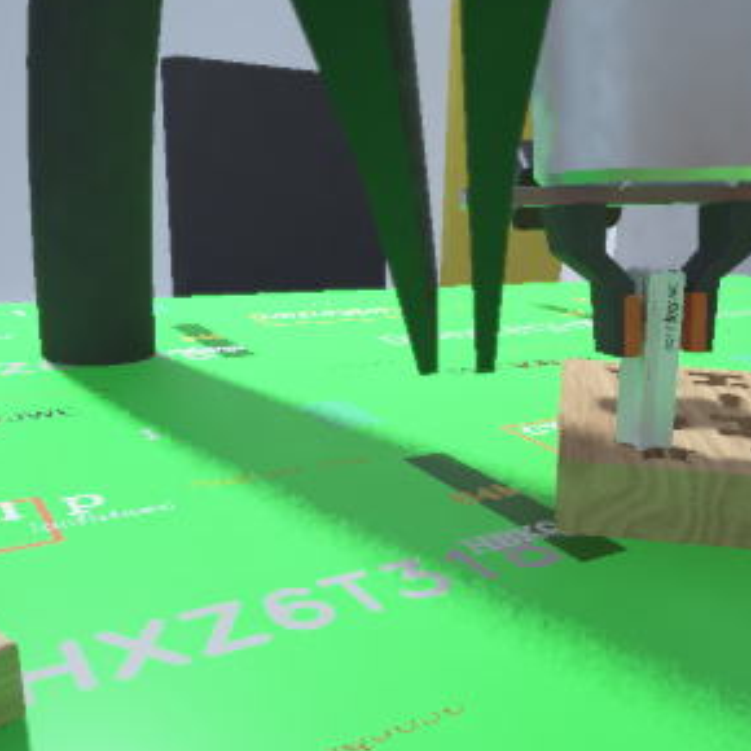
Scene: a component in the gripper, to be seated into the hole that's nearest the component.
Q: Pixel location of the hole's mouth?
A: x=663, y=451
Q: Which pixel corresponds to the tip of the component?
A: x=645, y=444
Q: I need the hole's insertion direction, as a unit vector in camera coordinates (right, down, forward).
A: [-0.05, 0.95, 0.31]
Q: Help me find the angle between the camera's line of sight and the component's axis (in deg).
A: 70.9 degrees
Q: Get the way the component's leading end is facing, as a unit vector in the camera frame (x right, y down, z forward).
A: [0.00, 0.94, 0.33]
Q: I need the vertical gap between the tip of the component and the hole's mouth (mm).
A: 0.6 mm
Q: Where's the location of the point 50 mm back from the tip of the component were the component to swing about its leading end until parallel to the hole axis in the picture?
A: x=661, y=303
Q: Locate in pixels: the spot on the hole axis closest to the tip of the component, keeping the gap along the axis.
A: x=663, y=449
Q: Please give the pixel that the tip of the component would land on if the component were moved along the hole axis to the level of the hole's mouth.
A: x=644, y=446
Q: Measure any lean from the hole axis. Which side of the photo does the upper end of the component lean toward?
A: The left.
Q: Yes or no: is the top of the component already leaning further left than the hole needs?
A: yes
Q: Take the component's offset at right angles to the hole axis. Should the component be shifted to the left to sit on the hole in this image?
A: No
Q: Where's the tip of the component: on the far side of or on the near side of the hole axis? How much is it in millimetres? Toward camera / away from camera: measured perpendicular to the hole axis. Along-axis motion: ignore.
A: Can't tell exactly from this view: probably between 0.0 mm and 14.0 mm to the far side. A closer look or another angle would help.
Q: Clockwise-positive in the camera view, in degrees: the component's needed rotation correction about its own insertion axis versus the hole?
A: 18.6°
